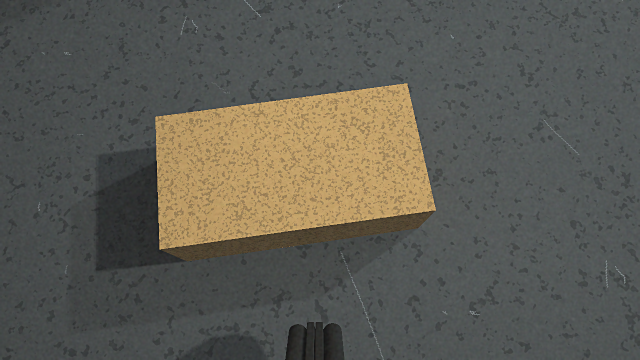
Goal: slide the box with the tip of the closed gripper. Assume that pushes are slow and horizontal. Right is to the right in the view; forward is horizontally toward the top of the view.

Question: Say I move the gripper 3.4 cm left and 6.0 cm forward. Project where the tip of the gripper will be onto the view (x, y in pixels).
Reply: (213, 163)

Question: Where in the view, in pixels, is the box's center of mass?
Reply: (293, 175)

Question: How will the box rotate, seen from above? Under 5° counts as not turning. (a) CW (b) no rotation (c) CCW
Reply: a

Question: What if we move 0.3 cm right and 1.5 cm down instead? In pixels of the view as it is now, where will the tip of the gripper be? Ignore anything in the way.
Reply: (326, 352)

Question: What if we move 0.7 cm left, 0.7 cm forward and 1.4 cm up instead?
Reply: (289, 331)
